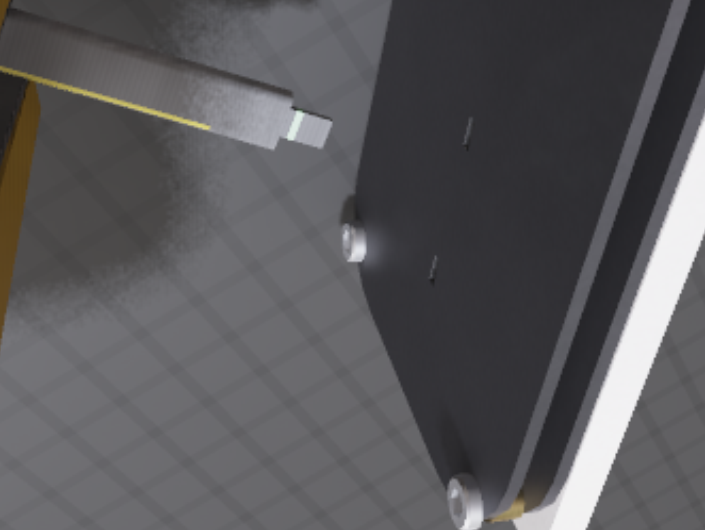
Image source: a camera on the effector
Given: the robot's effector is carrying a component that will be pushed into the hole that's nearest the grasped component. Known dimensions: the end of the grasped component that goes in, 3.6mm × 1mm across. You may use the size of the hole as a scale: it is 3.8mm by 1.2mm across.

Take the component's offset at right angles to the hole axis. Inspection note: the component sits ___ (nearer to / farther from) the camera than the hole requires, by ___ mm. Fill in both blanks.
Farther from, 5.0 mm

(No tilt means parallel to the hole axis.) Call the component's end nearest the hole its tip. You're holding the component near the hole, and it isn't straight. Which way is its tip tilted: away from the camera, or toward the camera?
toward

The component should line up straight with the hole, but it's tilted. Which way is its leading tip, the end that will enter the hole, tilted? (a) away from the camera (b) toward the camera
b

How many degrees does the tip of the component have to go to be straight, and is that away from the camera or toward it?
2.4°, away from the camera

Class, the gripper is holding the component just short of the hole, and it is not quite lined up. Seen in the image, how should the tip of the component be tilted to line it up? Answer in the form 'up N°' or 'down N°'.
up 17.2°

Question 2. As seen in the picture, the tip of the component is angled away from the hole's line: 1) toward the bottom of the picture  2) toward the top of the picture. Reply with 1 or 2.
1

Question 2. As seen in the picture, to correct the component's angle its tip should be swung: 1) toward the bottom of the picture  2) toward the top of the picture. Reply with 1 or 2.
2
